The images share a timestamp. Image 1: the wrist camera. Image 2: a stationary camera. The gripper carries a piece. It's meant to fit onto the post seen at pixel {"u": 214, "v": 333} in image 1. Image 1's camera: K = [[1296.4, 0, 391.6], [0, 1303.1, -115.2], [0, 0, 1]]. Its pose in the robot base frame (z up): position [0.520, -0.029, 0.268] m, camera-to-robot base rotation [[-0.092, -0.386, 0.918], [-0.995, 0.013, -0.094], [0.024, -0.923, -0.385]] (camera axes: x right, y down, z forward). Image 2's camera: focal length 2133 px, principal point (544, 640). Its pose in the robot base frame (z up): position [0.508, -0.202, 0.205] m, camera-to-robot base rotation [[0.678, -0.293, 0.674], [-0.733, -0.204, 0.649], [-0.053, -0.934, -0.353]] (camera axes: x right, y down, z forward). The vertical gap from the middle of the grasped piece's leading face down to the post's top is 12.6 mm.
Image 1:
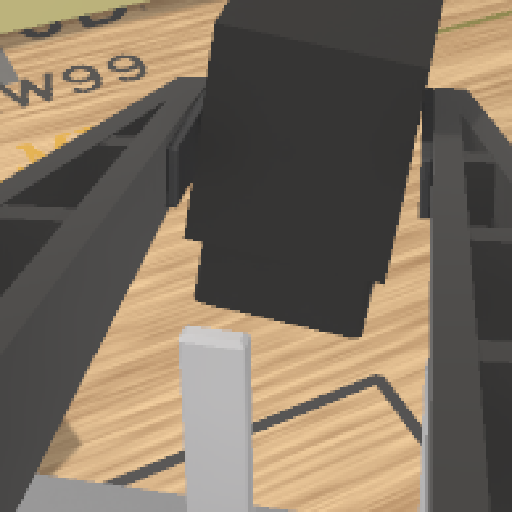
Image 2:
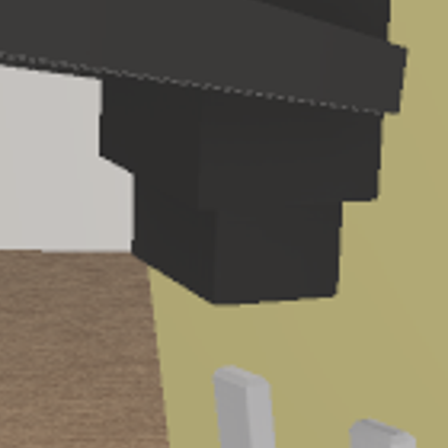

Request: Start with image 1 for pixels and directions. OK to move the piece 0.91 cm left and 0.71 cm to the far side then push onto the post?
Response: No. Tilt the piece's top 8.9° left and 2.9° to the near side, pivoting on its leading end. Then make that move, and slide it straight on.
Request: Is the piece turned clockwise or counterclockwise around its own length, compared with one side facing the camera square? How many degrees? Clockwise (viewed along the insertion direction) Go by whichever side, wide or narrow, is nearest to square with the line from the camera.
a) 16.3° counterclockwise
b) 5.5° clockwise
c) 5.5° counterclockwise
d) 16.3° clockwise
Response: b
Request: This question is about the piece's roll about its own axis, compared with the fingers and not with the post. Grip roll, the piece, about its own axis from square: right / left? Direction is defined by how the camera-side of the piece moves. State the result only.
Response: Left
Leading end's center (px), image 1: (288, 285)
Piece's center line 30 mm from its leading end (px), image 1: (327, 59)
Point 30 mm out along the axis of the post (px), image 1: (207, 130)
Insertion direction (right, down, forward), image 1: [-0.02, 0.92, 0.38]
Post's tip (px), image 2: (240, 372)
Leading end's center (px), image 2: (233, 275)
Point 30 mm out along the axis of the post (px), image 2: (210, 88)
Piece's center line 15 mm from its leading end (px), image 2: (238, 127)
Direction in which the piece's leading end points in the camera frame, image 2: [-0.10, 0.91, 0.41]
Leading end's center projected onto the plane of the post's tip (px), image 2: (245, 396)
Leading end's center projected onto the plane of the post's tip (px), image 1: (288, 369)
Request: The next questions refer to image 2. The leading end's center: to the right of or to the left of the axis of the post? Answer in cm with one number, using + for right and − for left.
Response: 0.03
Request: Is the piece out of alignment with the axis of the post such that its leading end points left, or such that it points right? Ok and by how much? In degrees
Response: Left, 7.9°
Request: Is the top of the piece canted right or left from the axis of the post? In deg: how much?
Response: Right, 7.9°
